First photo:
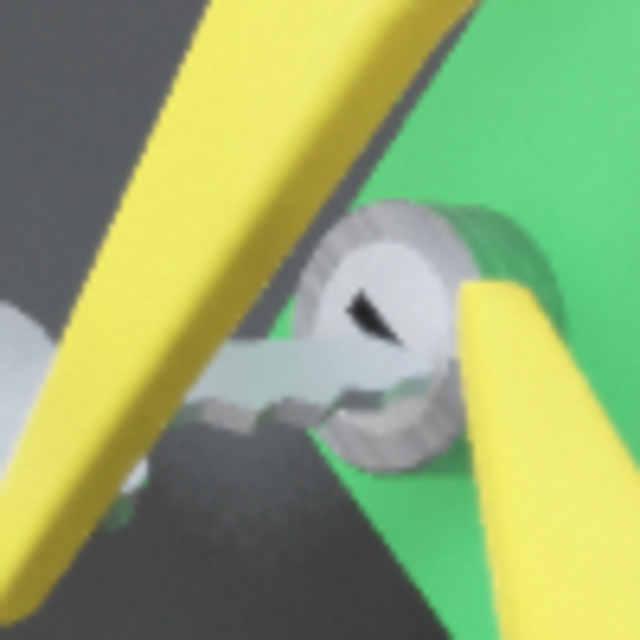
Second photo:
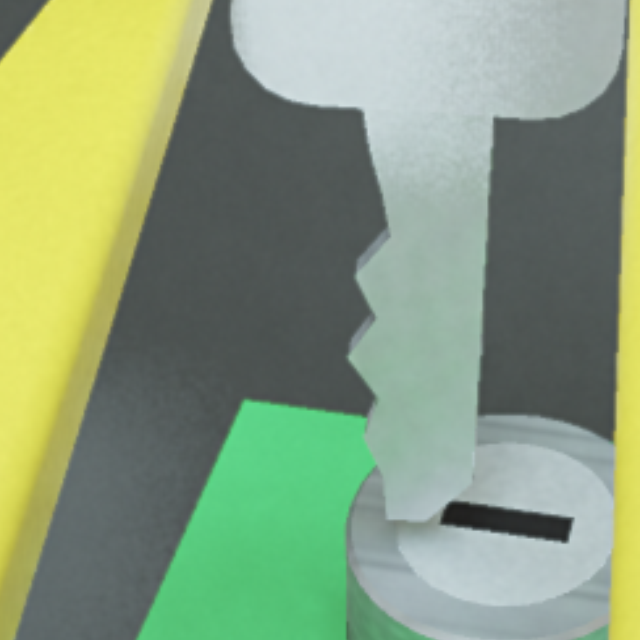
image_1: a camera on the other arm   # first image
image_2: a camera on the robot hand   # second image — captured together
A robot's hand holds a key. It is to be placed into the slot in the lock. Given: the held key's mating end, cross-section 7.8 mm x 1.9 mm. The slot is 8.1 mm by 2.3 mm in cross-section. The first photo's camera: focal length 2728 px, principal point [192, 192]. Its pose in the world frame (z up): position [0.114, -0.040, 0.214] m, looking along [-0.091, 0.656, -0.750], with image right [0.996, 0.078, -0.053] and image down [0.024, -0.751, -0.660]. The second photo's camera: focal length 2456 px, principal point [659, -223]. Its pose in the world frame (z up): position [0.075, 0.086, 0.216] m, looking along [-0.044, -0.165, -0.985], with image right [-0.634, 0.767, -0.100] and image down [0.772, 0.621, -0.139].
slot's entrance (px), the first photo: [382, 337]
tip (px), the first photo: [422, 373]
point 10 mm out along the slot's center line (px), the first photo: [280, 333]
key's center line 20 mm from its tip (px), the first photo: [189, 394]
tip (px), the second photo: [407, 510]
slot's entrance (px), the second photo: [506, 521]
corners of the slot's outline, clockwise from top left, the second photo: [446, 499], [574, 518], [567, 544], [438, 525]
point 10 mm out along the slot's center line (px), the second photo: [509, 398]
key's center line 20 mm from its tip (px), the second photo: [420, 227]
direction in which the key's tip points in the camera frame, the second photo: [-0.07, 0.94, 0.35]
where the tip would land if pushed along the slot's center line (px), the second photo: [407, 529]
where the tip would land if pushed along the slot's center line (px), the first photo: [437, 374]

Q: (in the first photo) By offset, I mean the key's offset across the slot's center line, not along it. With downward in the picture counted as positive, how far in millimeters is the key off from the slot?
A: +2 mm

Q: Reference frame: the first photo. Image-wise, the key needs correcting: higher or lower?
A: Higher

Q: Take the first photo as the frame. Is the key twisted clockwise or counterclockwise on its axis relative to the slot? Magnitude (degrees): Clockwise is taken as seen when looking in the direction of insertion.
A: 8° counterclockwise

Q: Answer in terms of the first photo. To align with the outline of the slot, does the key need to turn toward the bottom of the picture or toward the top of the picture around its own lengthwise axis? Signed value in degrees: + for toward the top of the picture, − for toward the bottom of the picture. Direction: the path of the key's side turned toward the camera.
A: -8

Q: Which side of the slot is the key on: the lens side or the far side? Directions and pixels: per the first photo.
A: the lens side

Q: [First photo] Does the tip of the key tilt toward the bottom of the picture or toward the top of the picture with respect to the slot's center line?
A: up

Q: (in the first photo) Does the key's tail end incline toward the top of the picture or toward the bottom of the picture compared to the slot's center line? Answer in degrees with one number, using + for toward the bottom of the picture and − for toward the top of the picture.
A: 5

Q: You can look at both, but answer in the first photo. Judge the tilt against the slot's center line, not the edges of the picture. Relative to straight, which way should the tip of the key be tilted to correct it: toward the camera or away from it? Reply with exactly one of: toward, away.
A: away

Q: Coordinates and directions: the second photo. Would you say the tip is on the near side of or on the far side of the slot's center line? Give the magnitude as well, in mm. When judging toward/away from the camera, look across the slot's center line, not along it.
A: 1 mm to the near side

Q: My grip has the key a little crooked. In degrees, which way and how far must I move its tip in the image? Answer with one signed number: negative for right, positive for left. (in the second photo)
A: -2°

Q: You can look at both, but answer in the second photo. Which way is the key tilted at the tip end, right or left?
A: Left
